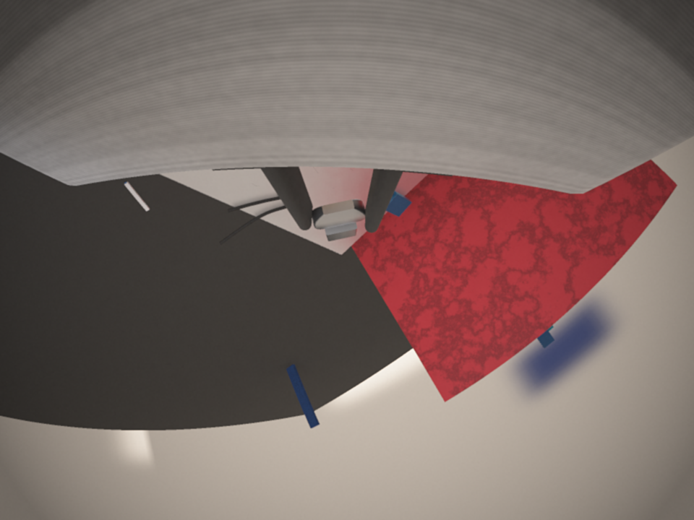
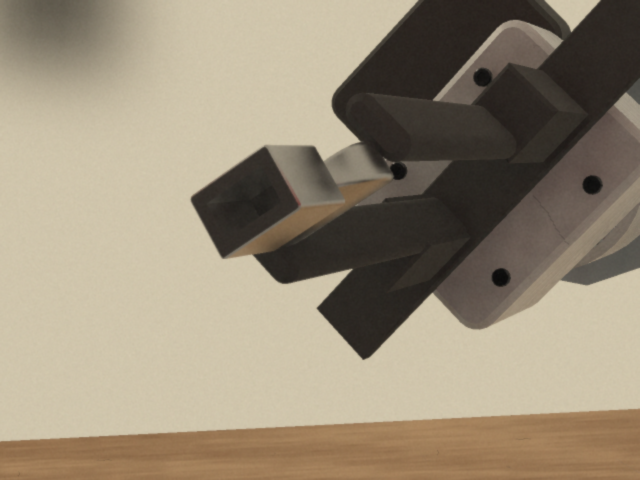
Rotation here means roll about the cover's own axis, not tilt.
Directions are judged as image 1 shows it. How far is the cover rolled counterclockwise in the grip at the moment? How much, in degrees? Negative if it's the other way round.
14
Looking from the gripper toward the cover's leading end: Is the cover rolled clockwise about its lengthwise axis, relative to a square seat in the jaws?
no
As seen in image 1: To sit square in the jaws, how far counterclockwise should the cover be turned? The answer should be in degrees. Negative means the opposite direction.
-14
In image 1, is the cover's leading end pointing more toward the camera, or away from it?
away
